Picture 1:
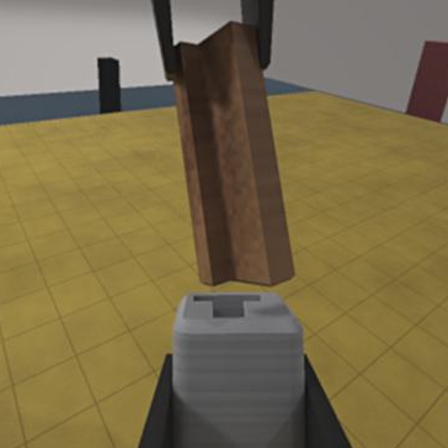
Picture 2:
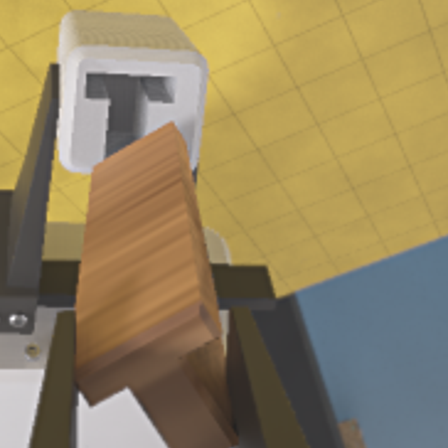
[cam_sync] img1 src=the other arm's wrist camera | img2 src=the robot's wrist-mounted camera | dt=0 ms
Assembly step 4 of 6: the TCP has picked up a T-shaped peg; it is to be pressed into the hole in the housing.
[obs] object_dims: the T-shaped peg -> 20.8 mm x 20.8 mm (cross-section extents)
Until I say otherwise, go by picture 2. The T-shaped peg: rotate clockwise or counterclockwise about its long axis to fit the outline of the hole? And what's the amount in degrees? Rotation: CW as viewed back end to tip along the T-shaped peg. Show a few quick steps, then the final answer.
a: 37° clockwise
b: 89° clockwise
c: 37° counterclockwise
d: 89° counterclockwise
Across its tip, its midline runs from (120, 200) to (192, 158)
Matched to the hole, that would run from (114, 175) to (198, 183)
So it's rolled about 37° counterclockwise
=> a
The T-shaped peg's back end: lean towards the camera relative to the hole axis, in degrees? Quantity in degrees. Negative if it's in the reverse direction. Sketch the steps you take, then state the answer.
Tip at (156, 179)
50 mm back along its center line: (167, 321)
If it were straight, that would be at (210, 323)
The difference has a component of 16.1 px towards the camera
At about 5.69 px/mm, that's 16.1 / 5.69 = 2.8 mm
Its back end leans asin(2.8 / 50) = 3° that way, so its tip points away from the camera
=> 3
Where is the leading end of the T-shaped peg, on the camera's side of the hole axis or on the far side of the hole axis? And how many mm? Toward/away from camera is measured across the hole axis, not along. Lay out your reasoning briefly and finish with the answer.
Picture 2: tip at (156, 179), hole at (127, 118)
Picture 1: tip at (254, 279), hole at (228, 305)
Let g be the gap along the axis, d the offset away from picture 2's camera, and s the offset to the right in picture 2
s ≈ 1.3 mm
In picture 2 it looks 14.8 mm out along the axis: 0.39 g + 0.92 d - 0.01 s = 14.8
In picture 1 it looks 6.4 mm out along the axis: 0.96 g - 0.25 d + 0.13 s = 6.4
Solving: g = 9.6 mm, d = 12.0 mm
=> Far side, 12.0 mm
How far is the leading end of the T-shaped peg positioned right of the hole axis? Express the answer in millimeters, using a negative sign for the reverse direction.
1.3
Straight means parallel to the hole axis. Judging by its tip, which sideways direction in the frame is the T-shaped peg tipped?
Right
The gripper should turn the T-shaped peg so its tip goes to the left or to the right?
So the tip goes to the left.
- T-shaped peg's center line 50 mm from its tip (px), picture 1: (227, 96)
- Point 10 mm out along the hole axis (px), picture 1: (228, 269)
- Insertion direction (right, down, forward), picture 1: [0.00, 0.99, -0.10]
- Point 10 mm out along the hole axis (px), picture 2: (133, 135)
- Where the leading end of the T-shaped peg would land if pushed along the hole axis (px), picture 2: (149, 161)
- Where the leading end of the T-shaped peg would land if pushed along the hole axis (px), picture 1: (254, 317)
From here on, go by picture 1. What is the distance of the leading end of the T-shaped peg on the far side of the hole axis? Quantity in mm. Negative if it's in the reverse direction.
-9.8
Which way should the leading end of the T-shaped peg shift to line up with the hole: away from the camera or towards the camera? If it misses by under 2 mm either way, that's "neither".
Away
